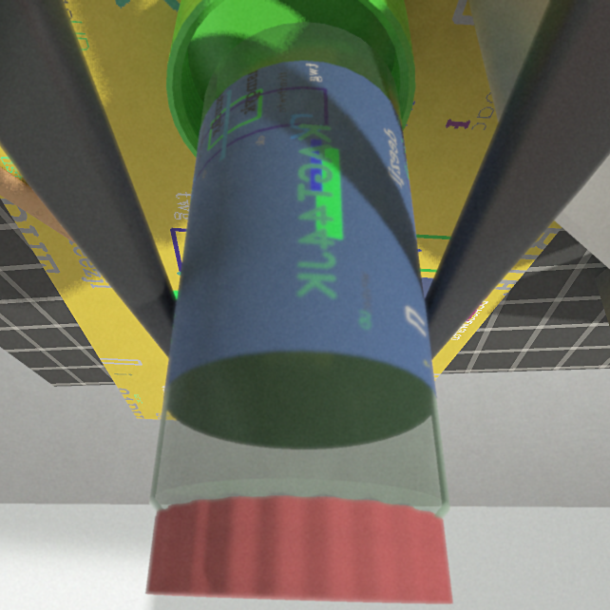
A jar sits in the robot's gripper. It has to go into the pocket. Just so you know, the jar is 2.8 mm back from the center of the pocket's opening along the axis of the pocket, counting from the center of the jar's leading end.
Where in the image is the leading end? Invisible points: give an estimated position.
(300, 119)
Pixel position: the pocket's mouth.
(289, 107)
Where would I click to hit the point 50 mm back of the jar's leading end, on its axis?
(298, 270)
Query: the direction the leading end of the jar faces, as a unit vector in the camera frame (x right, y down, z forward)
[0.03, -0.90, 0.44]
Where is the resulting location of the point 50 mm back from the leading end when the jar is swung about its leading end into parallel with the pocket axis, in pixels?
(298, 270)
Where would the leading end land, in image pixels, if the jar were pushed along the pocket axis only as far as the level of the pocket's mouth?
(300, 112)
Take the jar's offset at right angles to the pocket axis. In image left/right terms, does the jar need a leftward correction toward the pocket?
Yes
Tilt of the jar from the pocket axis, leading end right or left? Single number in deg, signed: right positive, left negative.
0
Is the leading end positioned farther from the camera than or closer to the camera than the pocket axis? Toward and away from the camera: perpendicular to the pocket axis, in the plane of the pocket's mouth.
farther
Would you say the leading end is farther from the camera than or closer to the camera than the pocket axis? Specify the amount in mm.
farther, 1.7 mm
